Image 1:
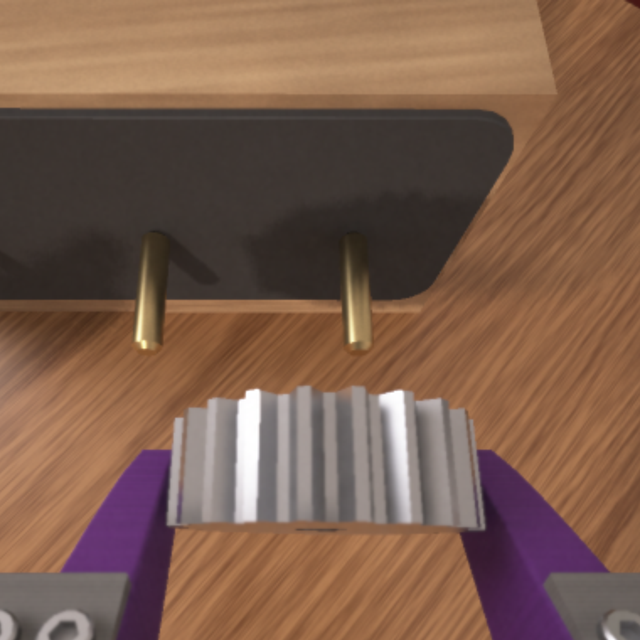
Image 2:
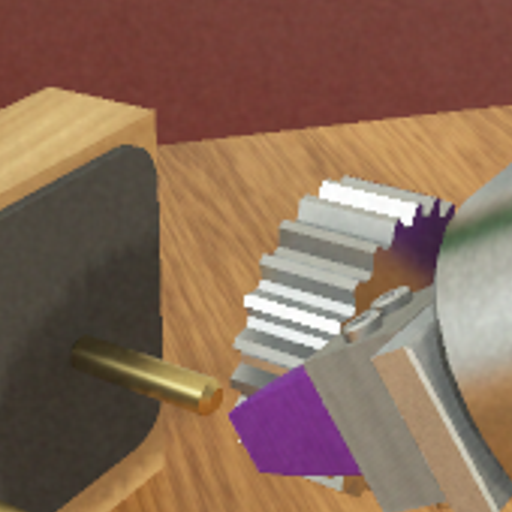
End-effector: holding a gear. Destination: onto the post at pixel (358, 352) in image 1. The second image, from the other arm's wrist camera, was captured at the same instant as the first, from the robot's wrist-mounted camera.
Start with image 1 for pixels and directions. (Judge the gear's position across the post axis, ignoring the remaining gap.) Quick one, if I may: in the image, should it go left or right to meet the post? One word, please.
right
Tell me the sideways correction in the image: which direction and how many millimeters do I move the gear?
Right, 9.0 mm
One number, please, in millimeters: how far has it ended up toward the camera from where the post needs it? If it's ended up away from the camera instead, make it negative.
+34.5 mm
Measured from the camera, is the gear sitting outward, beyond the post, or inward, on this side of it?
Inward
